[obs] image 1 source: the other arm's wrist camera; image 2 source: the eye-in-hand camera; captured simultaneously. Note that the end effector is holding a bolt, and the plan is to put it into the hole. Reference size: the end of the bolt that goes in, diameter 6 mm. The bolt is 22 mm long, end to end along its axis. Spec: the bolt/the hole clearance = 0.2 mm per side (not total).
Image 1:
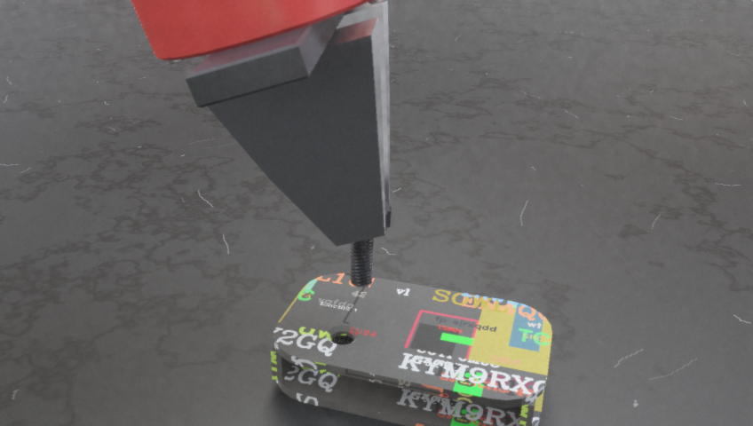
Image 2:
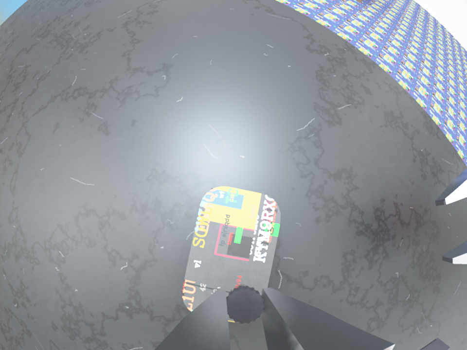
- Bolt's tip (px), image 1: [361, 281]
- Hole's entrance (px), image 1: [342, 334]
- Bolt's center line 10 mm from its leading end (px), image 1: [361, 248]
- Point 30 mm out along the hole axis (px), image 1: [342, 238]
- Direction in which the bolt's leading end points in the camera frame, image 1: [-0.03, 0.91, 0.42]
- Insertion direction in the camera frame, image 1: [-0.02, 0.90, 0.44]
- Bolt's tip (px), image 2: [242, 291]
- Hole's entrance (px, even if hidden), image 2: [241, 291]
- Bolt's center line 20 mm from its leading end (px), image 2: [244, 305]
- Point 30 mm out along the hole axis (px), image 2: [247, 310]
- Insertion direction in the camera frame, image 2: [-0.04, 0.26, 0.96]
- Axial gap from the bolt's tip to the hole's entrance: 1.7 cm
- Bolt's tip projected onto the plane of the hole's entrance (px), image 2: [239, 283]
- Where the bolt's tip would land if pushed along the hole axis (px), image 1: [360, 333]
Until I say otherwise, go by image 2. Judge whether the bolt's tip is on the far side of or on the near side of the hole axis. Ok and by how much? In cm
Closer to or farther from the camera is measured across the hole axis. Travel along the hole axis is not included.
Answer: Near side, 0.5 cm
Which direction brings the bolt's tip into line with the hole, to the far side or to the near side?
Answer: Far side
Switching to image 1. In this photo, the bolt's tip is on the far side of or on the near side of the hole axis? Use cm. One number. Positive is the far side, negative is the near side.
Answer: 0.1
